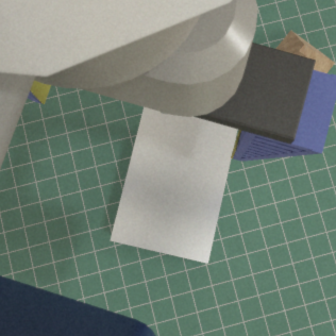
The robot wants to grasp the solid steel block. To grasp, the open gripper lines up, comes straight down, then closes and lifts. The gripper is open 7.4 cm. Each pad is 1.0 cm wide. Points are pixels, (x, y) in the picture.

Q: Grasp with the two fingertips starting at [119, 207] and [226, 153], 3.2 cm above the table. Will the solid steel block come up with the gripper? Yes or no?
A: No
